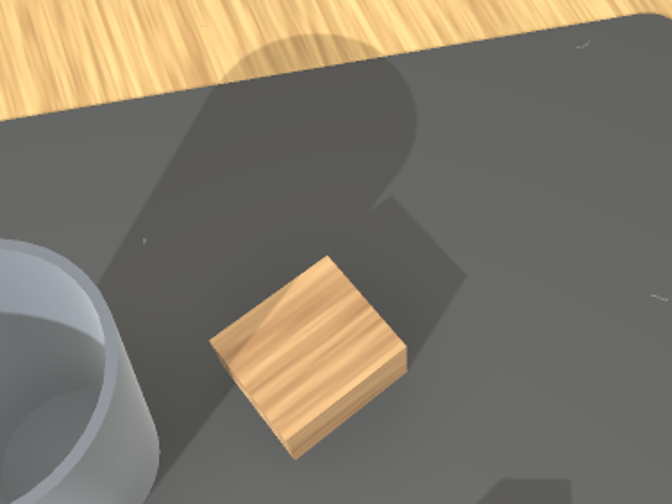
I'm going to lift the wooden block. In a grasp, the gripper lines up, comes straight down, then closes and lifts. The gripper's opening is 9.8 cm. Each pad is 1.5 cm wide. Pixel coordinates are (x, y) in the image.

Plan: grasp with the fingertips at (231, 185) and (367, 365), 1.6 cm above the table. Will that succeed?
No.
